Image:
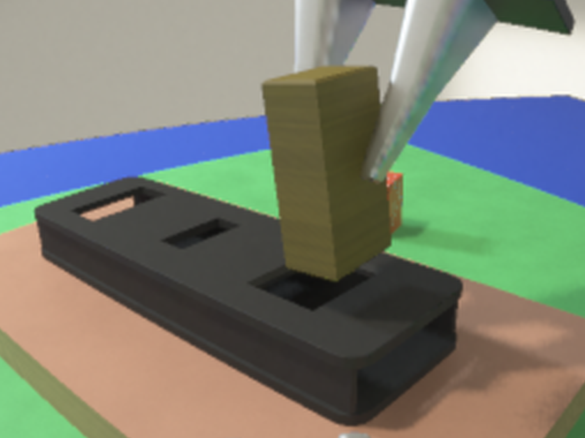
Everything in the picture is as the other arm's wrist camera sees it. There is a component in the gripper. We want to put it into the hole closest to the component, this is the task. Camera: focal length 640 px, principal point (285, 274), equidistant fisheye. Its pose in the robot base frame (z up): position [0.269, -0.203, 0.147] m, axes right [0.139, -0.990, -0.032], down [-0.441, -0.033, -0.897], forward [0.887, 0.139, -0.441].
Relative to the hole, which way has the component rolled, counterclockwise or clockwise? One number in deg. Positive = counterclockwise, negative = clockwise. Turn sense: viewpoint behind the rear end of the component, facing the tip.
1
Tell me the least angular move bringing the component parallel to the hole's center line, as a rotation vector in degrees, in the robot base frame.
[6, -1, 0]
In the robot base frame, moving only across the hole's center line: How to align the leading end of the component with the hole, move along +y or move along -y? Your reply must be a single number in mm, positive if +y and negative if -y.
9
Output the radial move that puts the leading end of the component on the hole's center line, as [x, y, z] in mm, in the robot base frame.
[11.2, 8.9, 0.0]
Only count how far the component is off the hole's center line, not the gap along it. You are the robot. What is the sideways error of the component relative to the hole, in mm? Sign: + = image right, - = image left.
+8 mm
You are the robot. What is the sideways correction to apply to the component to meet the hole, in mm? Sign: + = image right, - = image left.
-8 mm
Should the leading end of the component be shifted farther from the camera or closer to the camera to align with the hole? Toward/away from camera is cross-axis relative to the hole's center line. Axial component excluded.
farther
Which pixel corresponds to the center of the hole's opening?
(317, 276)
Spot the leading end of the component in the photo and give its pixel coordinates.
(340, 258)
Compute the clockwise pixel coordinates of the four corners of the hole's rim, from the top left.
(253, 282), (321, 250), (378, 269), (312, 307)
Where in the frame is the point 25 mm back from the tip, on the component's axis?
(332, 186)
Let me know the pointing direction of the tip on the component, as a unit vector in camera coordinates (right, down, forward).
[0.12, 0.90, 0.41]
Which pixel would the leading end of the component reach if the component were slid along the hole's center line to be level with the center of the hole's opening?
(340, 291)
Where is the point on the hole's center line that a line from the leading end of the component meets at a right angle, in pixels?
(316, 244)
